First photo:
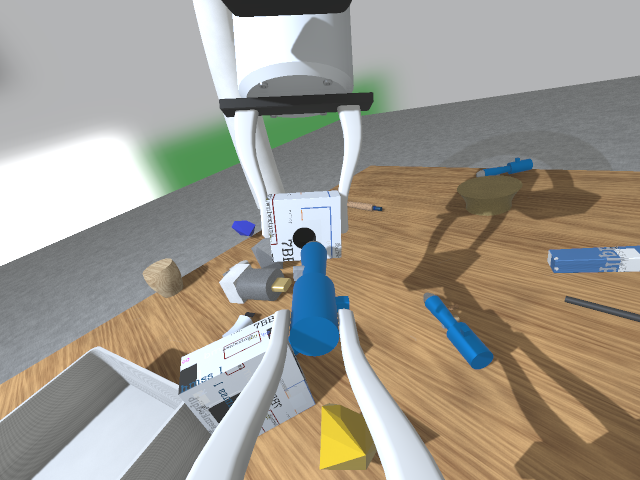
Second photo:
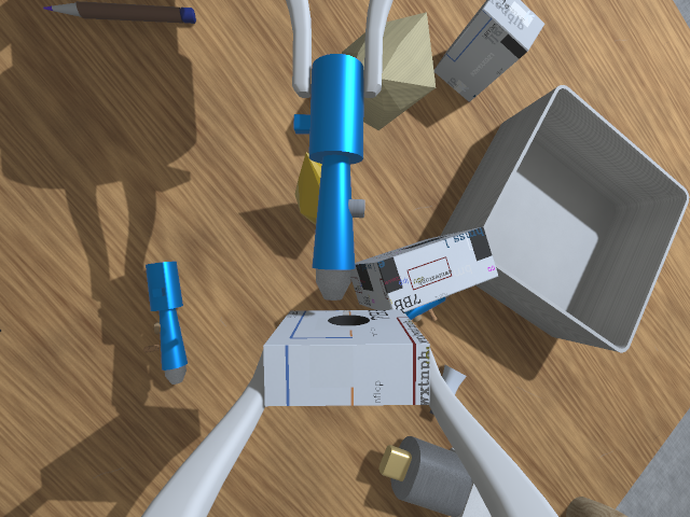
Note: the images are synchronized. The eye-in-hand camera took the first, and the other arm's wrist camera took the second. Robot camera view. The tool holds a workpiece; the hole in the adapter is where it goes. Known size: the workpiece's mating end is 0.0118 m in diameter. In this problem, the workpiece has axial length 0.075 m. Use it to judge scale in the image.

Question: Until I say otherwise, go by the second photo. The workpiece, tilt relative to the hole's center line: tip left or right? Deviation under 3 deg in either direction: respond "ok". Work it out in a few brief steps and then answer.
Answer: Tip at (332, 298)
50 mm back along its center line: (336, 148)
If it were straight, that would be at (330, 147)
The difference has a component of 5.3 px right
At about 3.04 px/mm, that's 5.3 / 3.04 = 1.7 mm
Its back end leans asin(1.7 / 50) = 2° that way, so its tip points left
Answer: ok

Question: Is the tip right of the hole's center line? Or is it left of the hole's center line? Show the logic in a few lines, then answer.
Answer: Tip at (332, 298), hole at (348, 320)
Gap along the axis ≈ 6.7 mm
Pushed straight in, it lands at (333, 318)
Its miss has a component of 15.6 px left
Scale that way ≈ 2.98 px/mm
Offset = 15.6 / 2.98 = 5.2 mm
Answer: Left

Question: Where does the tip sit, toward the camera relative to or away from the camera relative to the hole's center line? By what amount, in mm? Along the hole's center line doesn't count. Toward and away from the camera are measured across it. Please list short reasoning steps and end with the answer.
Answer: The second photo: tip at (332, 298), hole at (348, 320)
The first photo: tip at (313, 246), hole at (304, 238)
Let g be the gap along the axis, d the offset away from the second photo's camera, and s the offset to the right in the second photo
s ≈ -5.2 mm
In the second photo it looks 7.1 mm out along the axis: 0.97 g + 0.25 d + 0.01 s = 7.1
In the first photo it looks 4.6 mm out along the axis: 0.37 g + 0.93 d + 0.06 s = 4.6
Solving: g = 6.7 mm, d = 2.6 mm
Answer: Away, 2.6 mm

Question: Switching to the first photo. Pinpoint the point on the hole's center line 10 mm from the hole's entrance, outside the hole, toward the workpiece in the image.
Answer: (304, 244)

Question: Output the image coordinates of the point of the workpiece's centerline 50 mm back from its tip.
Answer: (314, 294)

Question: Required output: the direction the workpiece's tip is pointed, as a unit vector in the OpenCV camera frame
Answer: [-0.02, -0.39, 0.92]

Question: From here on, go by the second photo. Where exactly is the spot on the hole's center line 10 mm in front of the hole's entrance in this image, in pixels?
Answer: (348, 290)

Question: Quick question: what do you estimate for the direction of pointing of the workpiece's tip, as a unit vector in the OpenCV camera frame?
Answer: [-0.02, 1.00, 0.05]

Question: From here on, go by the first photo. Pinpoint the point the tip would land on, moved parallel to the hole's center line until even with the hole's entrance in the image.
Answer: (313, 241)
